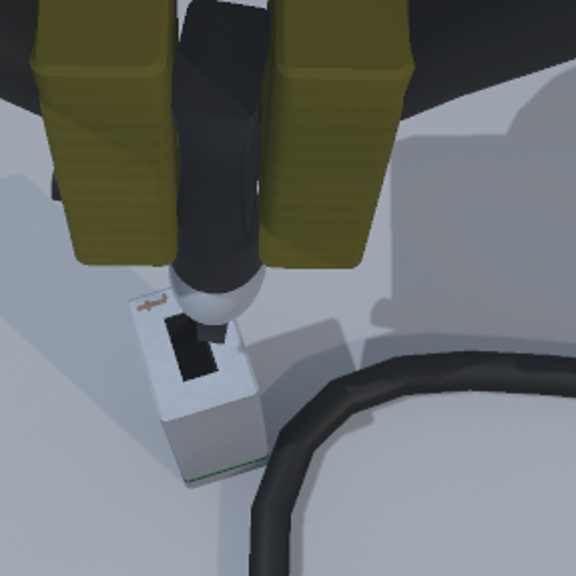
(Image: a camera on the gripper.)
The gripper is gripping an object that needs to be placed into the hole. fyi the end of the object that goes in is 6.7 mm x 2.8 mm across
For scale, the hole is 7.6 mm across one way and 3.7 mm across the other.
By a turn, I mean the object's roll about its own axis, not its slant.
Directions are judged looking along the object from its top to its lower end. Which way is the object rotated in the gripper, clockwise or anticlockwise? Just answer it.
clockwise
